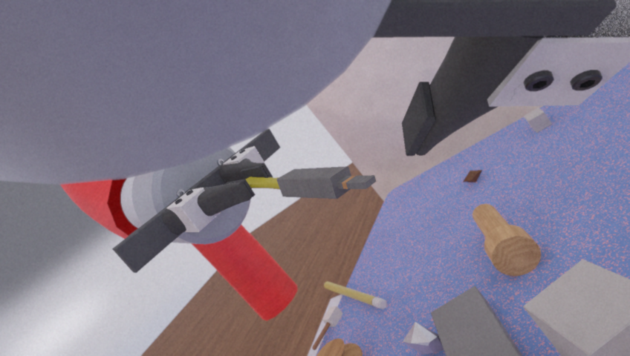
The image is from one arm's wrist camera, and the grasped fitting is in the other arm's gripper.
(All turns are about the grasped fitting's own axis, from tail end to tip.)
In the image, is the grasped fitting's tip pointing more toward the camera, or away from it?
toward
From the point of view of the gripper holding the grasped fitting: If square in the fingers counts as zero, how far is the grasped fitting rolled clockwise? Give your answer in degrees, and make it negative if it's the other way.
-11
